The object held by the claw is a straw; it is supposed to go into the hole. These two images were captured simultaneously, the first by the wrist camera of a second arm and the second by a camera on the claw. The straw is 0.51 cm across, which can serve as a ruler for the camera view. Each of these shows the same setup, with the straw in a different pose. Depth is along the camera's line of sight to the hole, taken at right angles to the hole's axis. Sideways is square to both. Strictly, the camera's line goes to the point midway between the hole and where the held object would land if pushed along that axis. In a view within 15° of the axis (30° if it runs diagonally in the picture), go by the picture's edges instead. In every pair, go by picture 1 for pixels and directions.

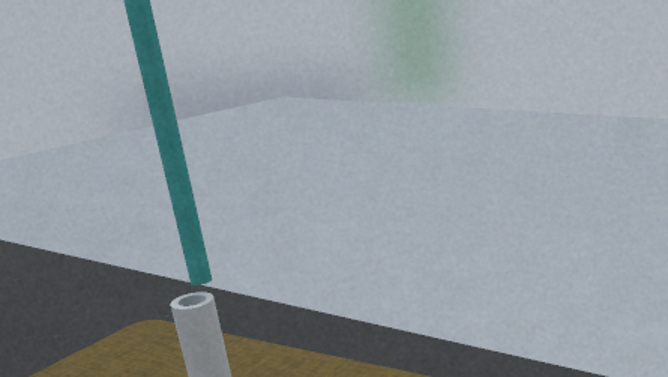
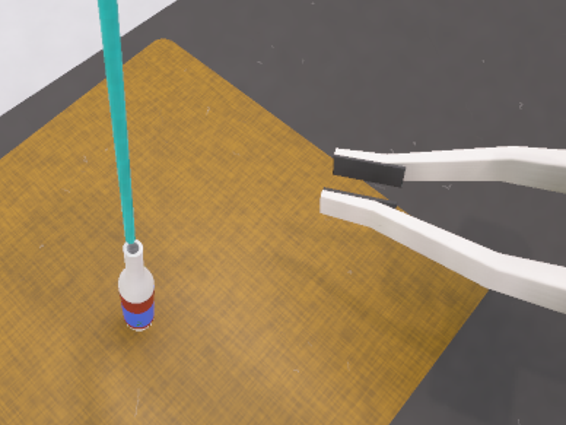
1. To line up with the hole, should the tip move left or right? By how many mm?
left, 3.1 mm
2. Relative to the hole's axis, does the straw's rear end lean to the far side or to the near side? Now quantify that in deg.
0 deg
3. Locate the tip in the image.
[201, 281]
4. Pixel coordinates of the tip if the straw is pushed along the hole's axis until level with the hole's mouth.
[204, 296]

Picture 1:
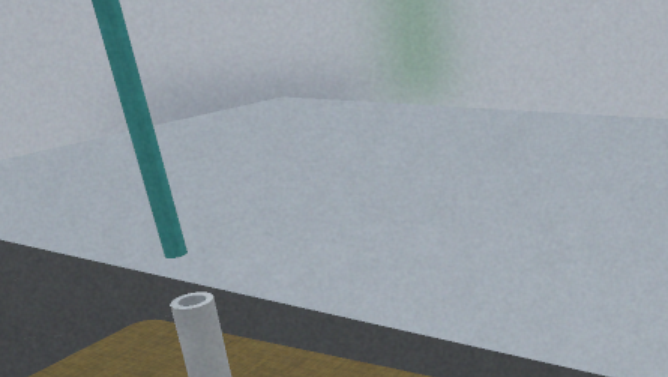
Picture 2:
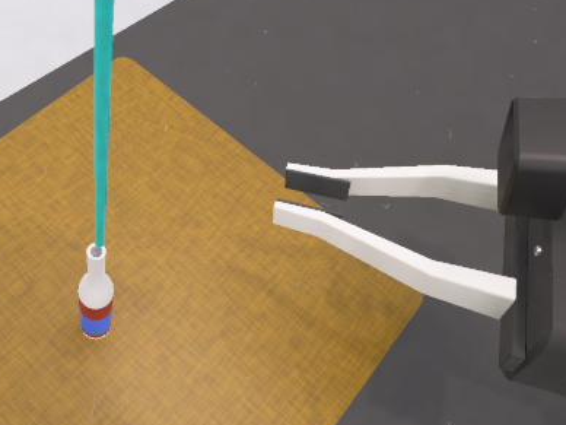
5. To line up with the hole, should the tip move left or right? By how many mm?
right, 1.1 mm
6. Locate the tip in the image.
[176, 254]
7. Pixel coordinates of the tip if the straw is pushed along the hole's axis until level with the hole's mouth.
[188, 303]

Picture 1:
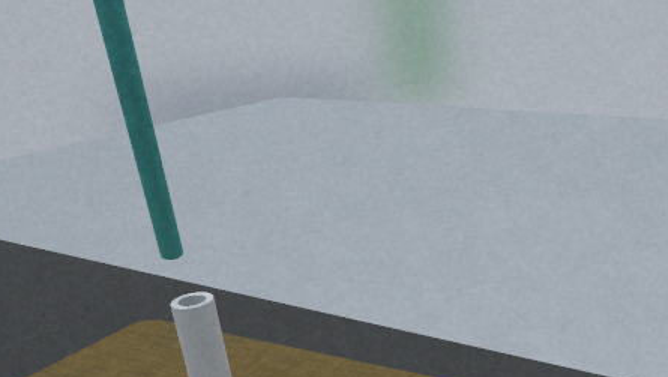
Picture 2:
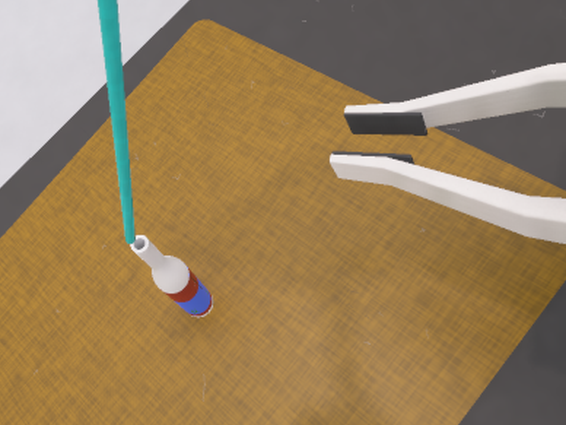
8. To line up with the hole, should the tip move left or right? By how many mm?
right, 1.9 mm
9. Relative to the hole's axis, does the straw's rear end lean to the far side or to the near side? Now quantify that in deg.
near side, 18 deg
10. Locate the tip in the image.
[171, 253]
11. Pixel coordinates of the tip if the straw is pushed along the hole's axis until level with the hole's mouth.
[183, 301]

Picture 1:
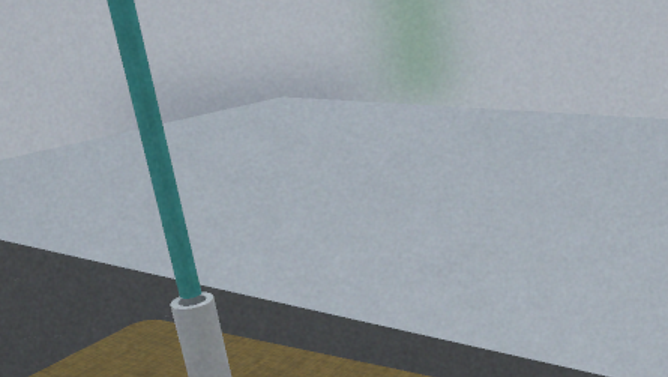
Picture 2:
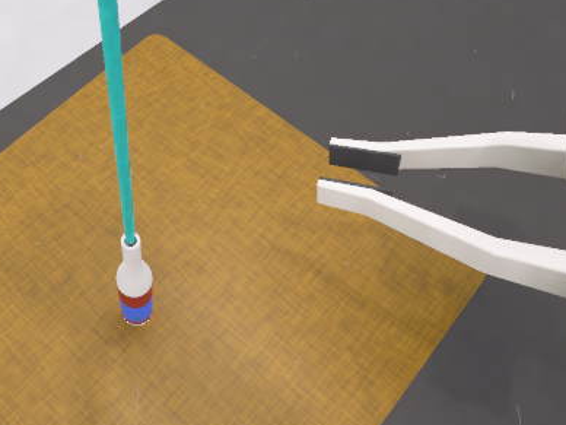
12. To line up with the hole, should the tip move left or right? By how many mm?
0.0 mm
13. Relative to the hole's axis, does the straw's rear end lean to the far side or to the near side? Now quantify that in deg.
0 deg
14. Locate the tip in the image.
[190, 294]
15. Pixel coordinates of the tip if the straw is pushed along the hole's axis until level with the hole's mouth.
[192, 300]
